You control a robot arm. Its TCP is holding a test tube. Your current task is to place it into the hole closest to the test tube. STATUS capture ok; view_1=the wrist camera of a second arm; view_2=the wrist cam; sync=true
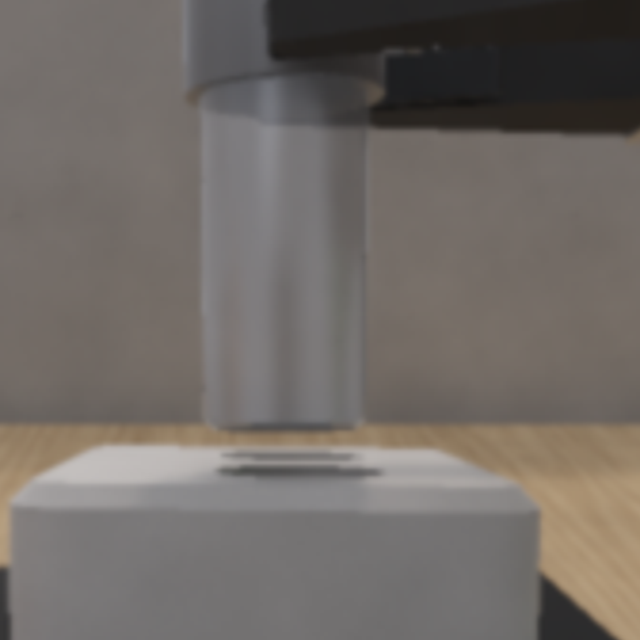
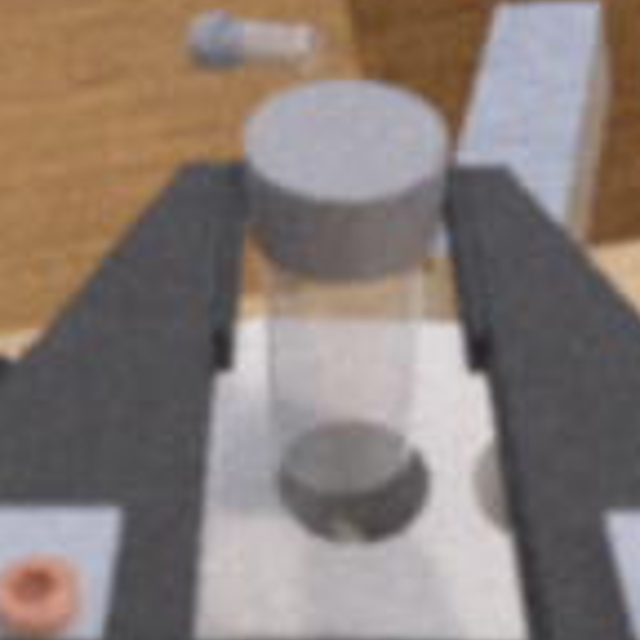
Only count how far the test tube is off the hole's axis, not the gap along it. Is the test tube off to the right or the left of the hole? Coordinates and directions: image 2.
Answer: It's off to the left.
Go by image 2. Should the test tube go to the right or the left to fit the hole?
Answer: It should go to the right.
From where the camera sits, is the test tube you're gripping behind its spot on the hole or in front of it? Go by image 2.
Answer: Behind
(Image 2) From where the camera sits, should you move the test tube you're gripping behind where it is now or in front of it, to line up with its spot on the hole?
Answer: In front
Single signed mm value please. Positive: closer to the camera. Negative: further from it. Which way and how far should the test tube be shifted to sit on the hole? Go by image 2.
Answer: 1.7
